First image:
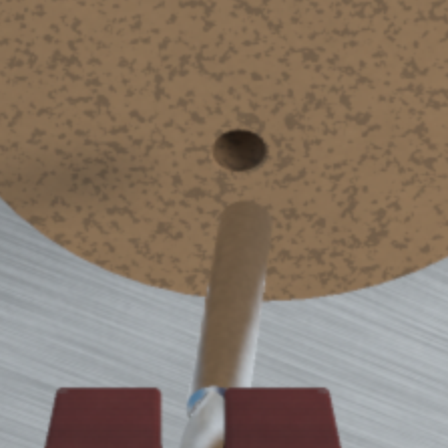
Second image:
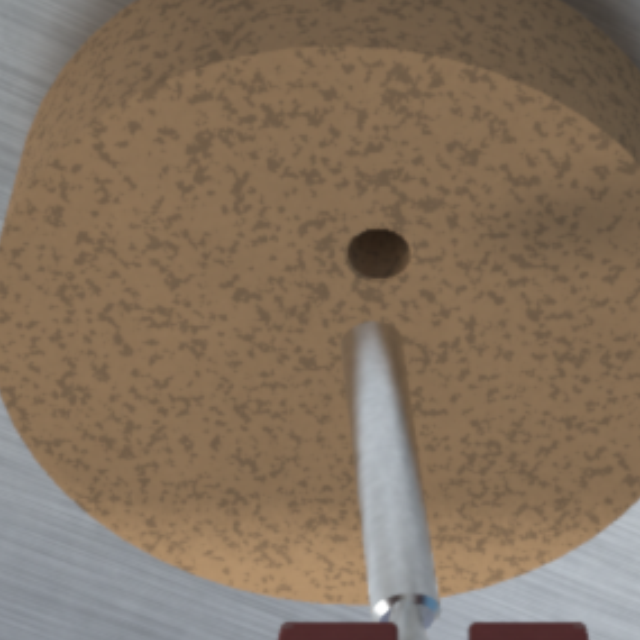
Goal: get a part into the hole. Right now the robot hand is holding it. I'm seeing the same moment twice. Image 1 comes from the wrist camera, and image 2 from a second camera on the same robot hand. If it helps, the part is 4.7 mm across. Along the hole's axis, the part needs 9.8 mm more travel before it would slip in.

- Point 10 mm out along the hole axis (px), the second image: (376, 335)
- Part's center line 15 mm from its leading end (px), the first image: (230, 324)
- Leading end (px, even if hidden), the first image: (246, 220)
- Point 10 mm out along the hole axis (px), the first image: (241, 224)
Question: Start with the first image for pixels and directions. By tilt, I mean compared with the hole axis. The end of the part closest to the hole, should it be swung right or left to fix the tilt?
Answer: It should be swung left.
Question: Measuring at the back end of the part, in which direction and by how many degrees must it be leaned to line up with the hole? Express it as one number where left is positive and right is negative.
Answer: -6°
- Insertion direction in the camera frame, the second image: [0.00, -0.67, 0.74]
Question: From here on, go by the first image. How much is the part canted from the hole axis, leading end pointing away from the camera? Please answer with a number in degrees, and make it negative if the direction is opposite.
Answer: +7
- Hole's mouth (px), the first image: (239, 152)
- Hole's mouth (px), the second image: (379, 255)
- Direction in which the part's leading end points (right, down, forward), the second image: [-0.11, -0.75, 0.65]
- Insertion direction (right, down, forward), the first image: [0.00, -0.66, 0.75]
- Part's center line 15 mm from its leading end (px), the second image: (390, 490)
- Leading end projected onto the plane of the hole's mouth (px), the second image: (373, 260)
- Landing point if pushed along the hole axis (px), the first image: (244, 149)
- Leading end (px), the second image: (370, 338)
